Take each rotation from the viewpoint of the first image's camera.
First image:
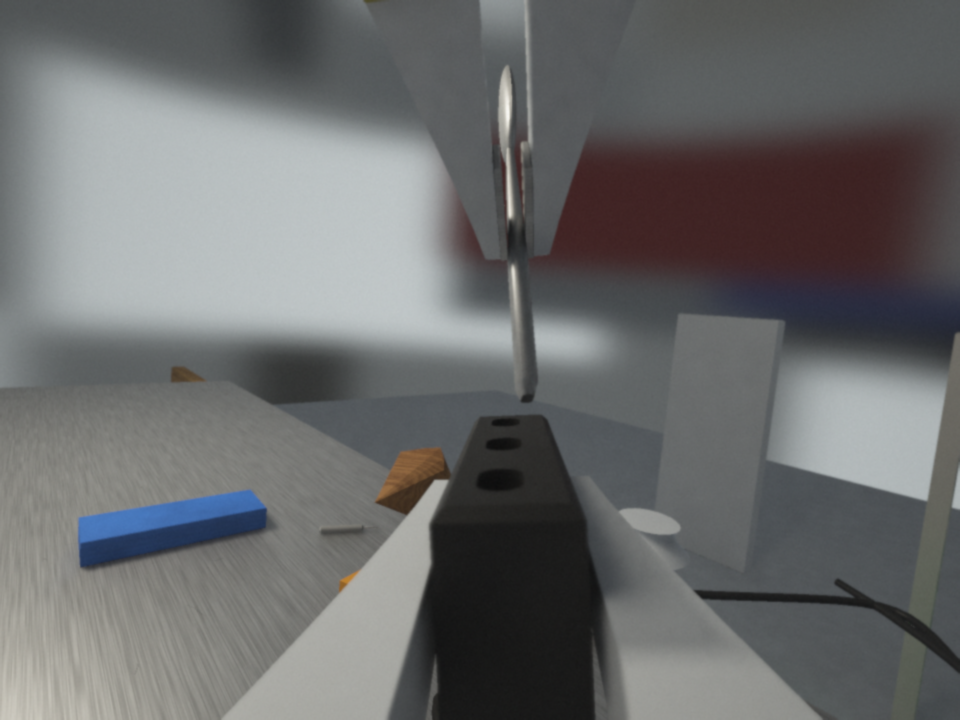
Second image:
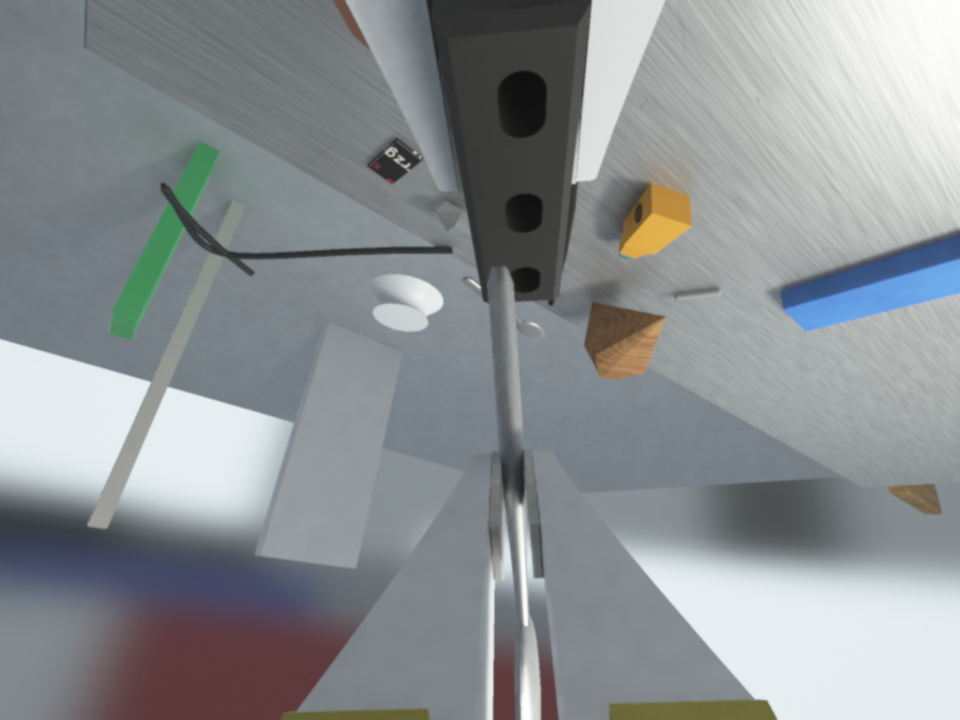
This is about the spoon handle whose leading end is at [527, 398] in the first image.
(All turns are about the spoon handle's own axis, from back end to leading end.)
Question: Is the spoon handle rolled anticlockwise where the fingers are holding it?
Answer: no
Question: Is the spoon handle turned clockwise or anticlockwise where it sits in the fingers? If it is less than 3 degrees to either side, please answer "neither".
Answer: clockwise
